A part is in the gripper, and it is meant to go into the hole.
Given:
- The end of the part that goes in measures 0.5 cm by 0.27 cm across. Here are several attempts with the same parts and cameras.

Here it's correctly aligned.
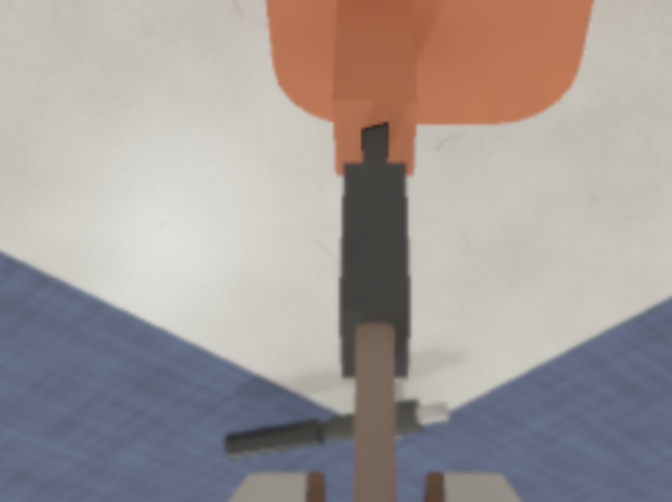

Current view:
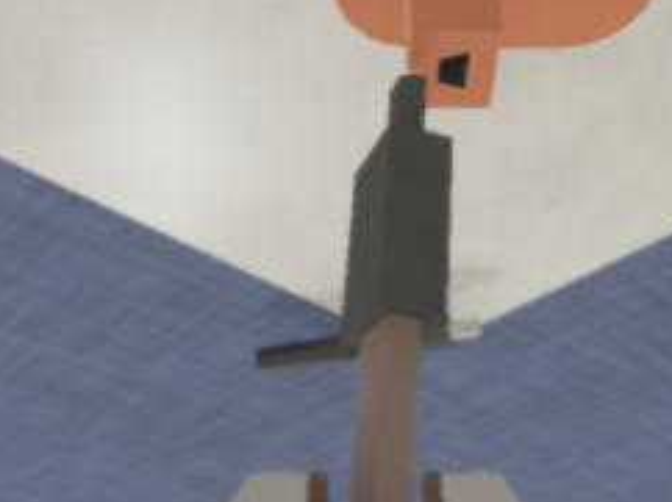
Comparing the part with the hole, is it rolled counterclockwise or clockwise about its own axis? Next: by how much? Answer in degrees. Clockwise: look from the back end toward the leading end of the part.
clockwise, 20°
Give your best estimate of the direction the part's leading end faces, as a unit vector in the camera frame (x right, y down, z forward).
[0.07, -0.85, 0.51]
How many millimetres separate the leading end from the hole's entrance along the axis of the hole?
2.6 mm

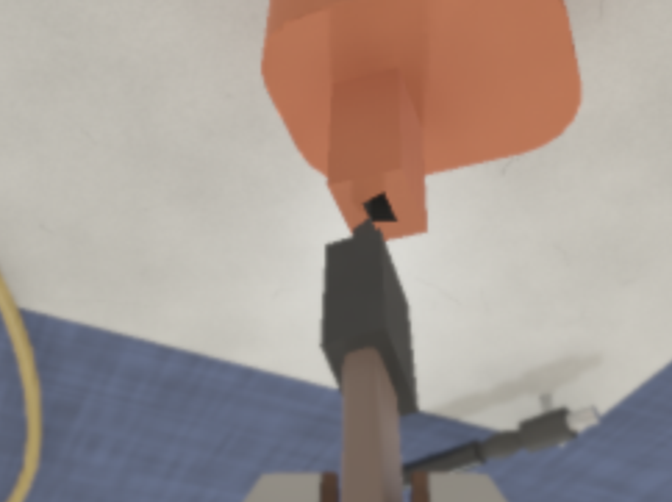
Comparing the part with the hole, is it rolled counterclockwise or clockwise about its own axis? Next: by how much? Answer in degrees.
0°
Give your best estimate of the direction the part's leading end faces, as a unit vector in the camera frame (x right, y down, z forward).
[-0.02, -0.45, 0.89]
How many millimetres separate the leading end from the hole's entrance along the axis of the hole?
2.1 mm

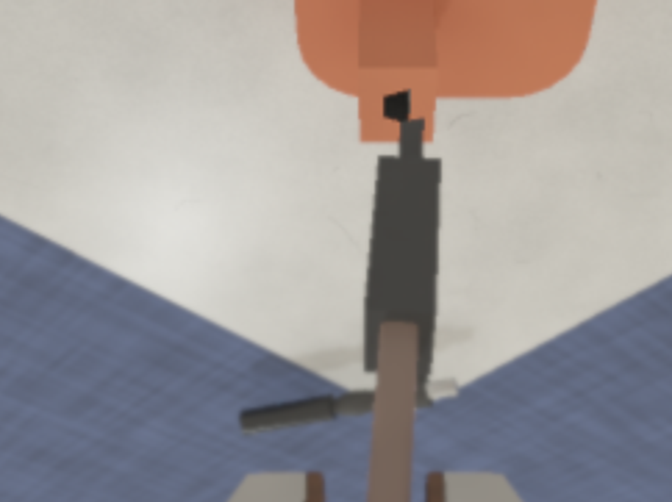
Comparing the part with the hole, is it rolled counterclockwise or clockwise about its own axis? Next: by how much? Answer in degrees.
0°
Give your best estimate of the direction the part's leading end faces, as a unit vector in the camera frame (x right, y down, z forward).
[0.07, -0.75, 0.66]
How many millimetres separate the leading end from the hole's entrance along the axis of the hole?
8.2 mm

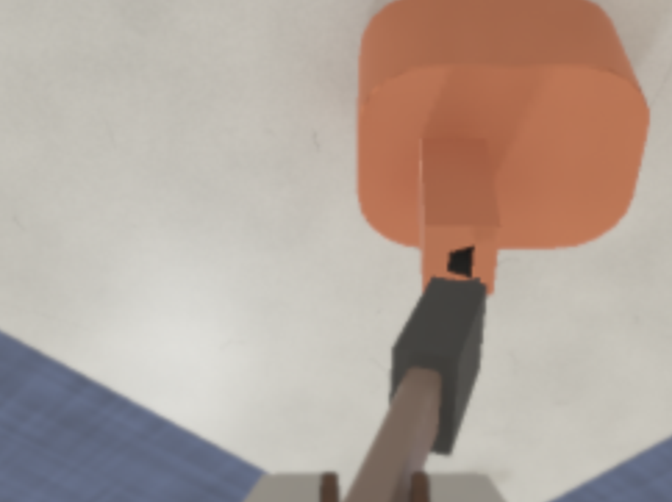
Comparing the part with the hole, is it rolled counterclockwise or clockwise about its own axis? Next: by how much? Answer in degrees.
0°
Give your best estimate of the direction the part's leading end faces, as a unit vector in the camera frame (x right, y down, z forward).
[0.26, -0.28, 0.93]
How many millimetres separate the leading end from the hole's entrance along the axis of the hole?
4.5 mm

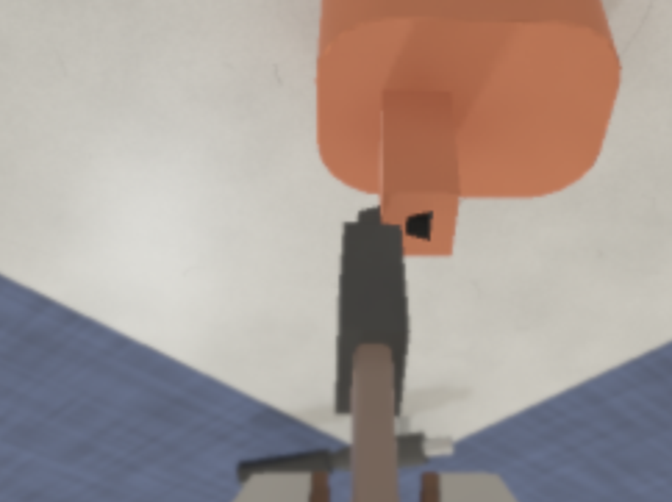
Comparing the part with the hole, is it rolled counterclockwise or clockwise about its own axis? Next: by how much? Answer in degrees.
clockwise, 3°
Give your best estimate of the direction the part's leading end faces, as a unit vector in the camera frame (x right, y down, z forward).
[-0.02, -0.50, 0.87]
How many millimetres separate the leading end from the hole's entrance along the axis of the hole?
1.3 mm
